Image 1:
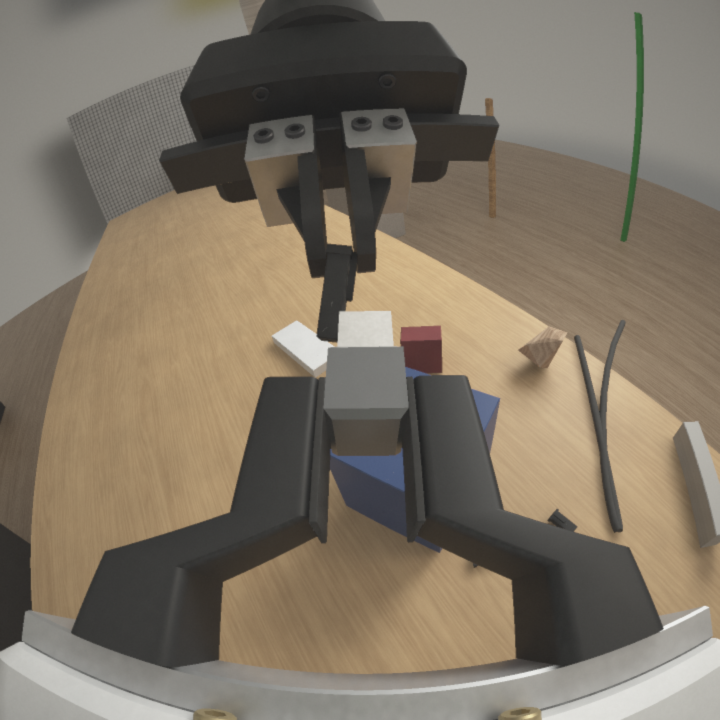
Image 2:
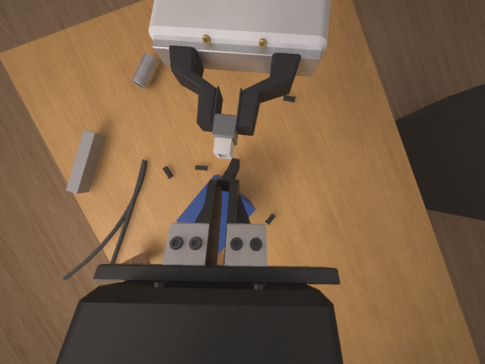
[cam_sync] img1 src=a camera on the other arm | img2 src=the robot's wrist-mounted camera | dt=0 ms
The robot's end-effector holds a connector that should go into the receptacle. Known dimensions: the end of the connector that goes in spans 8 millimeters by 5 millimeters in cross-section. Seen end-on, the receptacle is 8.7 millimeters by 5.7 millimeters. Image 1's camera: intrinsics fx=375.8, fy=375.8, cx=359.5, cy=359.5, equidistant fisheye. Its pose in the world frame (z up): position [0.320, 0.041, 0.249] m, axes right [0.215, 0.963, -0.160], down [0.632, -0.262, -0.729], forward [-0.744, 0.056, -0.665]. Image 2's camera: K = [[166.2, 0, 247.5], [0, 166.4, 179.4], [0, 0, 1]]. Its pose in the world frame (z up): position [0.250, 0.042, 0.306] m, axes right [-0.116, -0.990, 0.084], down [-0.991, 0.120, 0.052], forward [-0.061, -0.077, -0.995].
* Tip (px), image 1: (329, 340)
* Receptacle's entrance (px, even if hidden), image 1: (365, 334)
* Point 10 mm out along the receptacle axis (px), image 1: (365, 301)
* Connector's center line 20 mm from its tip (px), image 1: (340, 254)
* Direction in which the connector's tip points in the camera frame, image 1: [-0.12, 0.99, -0.04]
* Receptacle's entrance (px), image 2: (223, 156)
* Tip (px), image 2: (236, 162)
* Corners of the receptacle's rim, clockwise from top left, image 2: (217, 153), (226, 154), (228, 158), (220, 157)
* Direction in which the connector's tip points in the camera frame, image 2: [0.24, -0.71, 0.66]
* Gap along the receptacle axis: 2.5 mm
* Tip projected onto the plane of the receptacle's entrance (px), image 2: (236, 159)
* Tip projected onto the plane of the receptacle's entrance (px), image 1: (328, 349)
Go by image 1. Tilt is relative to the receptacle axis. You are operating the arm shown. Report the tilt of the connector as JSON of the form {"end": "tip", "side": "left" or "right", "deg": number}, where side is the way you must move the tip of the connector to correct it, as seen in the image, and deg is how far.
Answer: {"end": "tip", "side": "right", "deg": 5.1}
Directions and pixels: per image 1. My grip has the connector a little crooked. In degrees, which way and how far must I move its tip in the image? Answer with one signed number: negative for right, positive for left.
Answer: -5.1°
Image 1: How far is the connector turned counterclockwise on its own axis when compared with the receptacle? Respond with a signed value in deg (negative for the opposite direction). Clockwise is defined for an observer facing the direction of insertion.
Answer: 2.1
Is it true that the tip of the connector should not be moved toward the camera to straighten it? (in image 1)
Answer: No
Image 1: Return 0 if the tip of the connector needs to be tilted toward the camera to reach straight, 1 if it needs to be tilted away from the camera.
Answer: 0
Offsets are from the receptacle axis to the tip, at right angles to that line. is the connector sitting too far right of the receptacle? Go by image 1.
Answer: no
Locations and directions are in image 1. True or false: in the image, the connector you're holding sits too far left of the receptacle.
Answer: True
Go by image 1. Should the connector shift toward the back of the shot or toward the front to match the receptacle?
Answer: Toward the front
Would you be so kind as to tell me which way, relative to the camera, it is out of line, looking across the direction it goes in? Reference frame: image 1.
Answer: Away from the camera
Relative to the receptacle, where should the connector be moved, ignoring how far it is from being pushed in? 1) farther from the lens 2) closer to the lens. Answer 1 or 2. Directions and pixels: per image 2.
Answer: 2
